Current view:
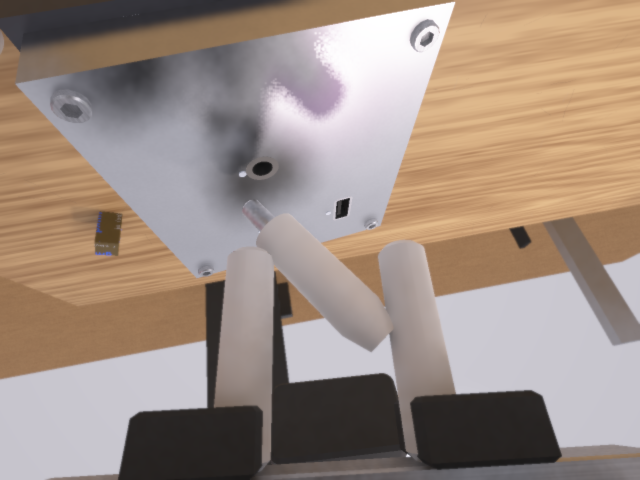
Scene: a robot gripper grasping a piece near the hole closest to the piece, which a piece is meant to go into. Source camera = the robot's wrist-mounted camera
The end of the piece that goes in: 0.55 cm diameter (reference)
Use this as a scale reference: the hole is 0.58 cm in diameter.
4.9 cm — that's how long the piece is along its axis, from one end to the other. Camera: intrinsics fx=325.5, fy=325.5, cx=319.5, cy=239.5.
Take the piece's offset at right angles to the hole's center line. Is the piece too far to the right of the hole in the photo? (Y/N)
N

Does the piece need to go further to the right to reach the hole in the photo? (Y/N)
Y

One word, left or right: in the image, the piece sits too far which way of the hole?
left

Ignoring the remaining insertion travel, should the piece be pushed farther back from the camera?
No.

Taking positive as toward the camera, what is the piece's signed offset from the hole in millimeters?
-2.4 mm

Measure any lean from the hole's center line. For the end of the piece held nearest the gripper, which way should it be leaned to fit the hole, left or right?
left

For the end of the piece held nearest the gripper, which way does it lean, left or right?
right
